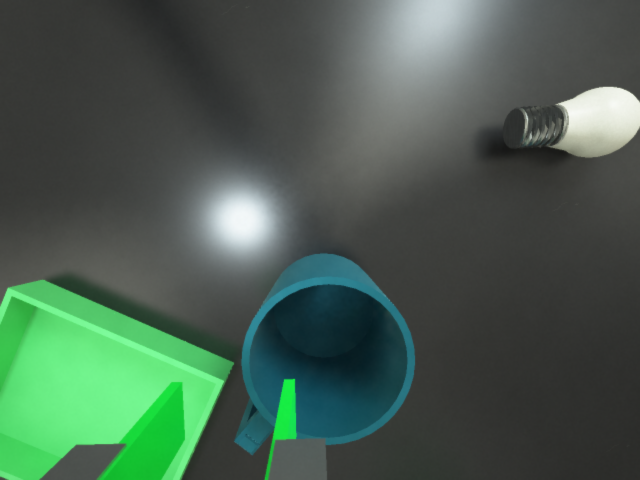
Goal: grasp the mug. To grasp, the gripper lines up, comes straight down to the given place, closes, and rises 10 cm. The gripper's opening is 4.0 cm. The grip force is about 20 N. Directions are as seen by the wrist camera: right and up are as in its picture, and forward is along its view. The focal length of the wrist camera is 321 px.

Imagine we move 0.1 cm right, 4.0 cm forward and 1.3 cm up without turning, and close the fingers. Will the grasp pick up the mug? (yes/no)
yes

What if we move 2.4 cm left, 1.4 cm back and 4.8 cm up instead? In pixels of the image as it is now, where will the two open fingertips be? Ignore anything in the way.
(99, 295) and (213, 293)

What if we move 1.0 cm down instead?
(183, 435) and (285, 432)

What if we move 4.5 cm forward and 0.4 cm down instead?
(219, 373) and (294, 372)

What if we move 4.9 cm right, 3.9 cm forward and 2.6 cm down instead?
(311, 419) and (388, 417)
